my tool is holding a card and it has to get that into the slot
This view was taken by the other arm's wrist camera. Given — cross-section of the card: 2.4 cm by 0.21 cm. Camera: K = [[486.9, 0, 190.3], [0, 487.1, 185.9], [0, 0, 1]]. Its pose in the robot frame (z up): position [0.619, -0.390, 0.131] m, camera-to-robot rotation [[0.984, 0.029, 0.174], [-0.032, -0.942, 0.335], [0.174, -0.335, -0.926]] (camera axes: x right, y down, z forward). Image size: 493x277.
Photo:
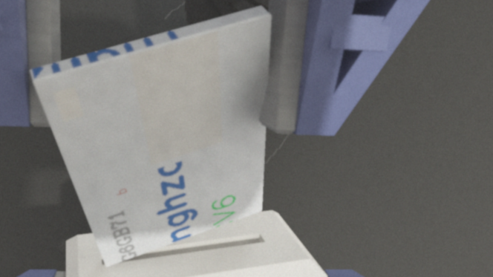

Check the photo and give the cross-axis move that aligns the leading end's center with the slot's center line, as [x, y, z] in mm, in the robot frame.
[0.1, 0.1, 0.0]
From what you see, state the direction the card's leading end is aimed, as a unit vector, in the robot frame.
[0.23, -0.37, -0.90]
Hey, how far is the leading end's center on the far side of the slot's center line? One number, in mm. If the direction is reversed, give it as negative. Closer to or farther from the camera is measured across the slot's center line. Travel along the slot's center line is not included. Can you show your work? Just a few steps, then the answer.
Leading end at x=184, y=233, slot at x=184, y=248
Gap along the axis ≈ 2.6 mm
Pushed straight in, it lands at x=184, y=248
Its miss has a component of 0.3 px to the near side
Scale that way ≈ 3.76 px/mm
Offset = 0.3 / 3.76 = 0.1 mm
=> -0.1
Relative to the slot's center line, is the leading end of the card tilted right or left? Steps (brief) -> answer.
Leading end at x=184, y=233
30 mm back along its center line: x=156, y=58
If it were straight, that would be at x=178, y=17
The difference has a component of 20.7 px left
At about 9.18 px/mm, that's 20.7 / 9.18 = 2.3 mm
Its back end leans asin(2.3 / 30) = 4° that way, so its leading end points right
=> right
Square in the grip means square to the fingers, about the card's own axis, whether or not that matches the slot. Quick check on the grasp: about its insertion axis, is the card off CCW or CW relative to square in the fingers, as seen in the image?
CCW
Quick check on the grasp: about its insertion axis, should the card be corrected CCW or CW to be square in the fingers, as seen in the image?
CW
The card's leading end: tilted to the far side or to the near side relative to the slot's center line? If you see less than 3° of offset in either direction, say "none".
far side
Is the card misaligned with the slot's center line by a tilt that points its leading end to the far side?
yes
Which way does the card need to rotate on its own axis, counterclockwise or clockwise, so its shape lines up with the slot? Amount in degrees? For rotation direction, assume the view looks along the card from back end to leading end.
clockwise, 7°
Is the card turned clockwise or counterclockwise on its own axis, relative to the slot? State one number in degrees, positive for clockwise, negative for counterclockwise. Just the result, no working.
-7
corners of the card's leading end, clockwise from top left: x=102, y=256, x=255, y=201, x=261, y=211, x=106, y=267
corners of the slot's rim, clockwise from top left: x=101, y=255, x=259, y=233, x=265, y=241, x=102, y=264
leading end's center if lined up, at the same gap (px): x=184, y=233
